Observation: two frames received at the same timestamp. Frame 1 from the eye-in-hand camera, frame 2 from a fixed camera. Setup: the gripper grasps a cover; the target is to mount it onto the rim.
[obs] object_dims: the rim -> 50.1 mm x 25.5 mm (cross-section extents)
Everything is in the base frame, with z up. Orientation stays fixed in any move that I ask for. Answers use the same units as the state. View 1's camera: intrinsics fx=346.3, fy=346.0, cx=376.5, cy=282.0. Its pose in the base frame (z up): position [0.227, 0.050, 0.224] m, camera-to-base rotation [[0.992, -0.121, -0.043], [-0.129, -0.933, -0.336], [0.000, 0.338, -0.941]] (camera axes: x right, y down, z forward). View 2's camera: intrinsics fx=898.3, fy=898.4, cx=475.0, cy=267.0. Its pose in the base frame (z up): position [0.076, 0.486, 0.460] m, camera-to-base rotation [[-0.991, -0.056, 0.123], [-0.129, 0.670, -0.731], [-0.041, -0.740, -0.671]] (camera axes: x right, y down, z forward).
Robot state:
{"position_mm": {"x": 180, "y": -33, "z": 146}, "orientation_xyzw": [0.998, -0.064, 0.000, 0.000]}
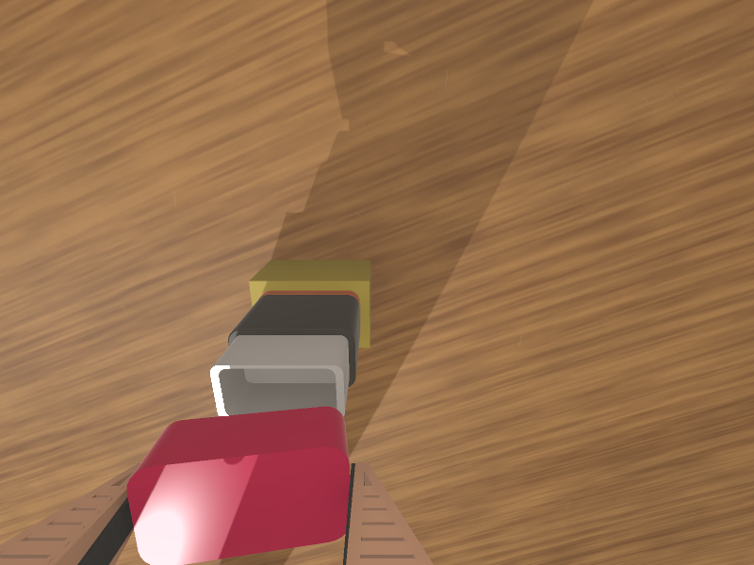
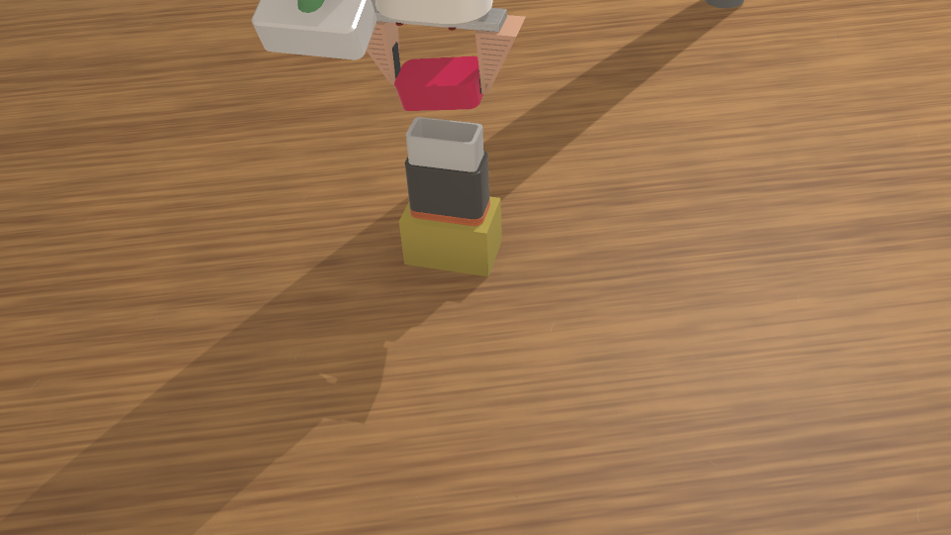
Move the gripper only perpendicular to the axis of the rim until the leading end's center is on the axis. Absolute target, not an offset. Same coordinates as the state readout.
{"x": 181, "y": -28, "z": 146}
